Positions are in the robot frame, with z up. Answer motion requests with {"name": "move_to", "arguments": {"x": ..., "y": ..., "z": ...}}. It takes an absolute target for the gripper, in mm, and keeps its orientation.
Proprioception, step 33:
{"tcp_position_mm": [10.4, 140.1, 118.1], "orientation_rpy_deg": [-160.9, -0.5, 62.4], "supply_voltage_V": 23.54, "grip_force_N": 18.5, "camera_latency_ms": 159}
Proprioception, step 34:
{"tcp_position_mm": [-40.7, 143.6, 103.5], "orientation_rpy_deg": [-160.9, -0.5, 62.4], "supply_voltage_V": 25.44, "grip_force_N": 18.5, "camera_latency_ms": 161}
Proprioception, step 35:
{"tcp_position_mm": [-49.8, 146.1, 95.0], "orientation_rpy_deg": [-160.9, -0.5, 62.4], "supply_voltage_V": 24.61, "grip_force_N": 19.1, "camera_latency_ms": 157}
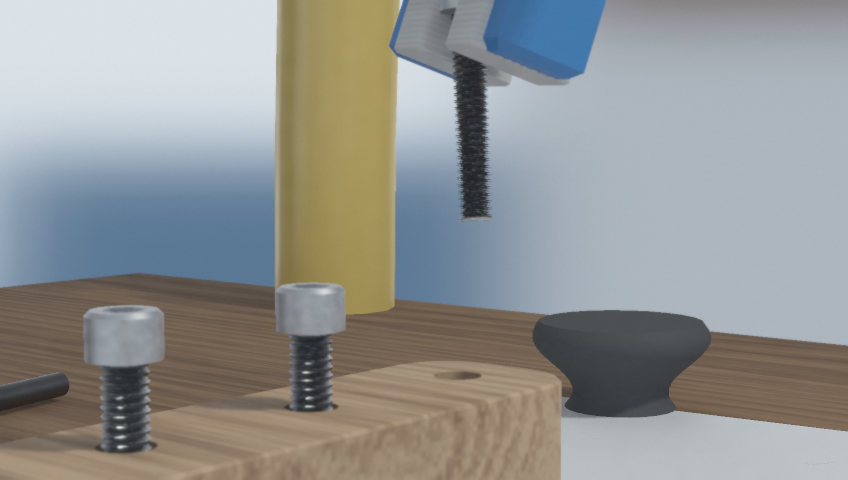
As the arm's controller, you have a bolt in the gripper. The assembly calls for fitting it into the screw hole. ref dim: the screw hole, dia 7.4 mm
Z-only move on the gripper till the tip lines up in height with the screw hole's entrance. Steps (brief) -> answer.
Now at [-49.8, 146.1, 95.0]
Move by [0.0, 0.0, -21.6]
x: -49.8 + 0.0 = -49.8
y: 146.1 + 0.0 = 146.1
z: 95.0 - 21.6 = 73.4
Final answer: {"name": "move_to", "arguments": {"x": -49.8, "y": 146.1, "z": 73.4}}

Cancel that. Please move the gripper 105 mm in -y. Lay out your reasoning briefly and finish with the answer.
Now at [-49.8, 146.1, 95.0]
Move by [0.0, -105.0, 0.0]
x: -49.8 + 0.0 = -49.8
y: 146.1 - 105.0 = 41.1
z: 95.0 + 0.0 = 95.0
Final answer: {"name": "move_to", "arguments": {"x": -49.8, "y": 41.1, "z": 95.0}}
